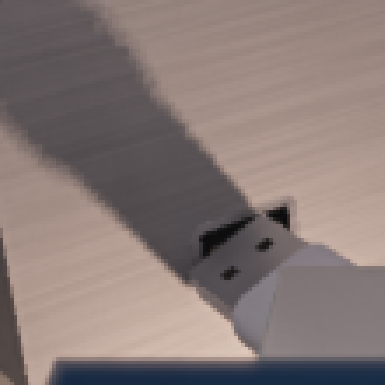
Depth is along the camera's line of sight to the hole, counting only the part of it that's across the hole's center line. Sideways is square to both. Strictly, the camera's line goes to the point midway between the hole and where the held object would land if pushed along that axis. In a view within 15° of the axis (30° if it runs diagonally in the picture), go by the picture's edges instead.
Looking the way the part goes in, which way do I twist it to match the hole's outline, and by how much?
Clockwise, 23°

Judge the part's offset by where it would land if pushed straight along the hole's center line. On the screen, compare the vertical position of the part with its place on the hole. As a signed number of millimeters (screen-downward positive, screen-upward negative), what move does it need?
-2.8 mm

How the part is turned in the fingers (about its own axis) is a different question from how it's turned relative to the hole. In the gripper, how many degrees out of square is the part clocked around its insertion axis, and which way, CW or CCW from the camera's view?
26° CCW

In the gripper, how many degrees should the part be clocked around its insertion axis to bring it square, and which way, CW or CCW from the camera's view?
26° CW

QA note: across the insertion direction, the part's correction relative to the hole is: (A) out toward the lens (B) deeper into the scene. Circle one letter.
B

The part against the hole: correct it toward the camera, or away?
away
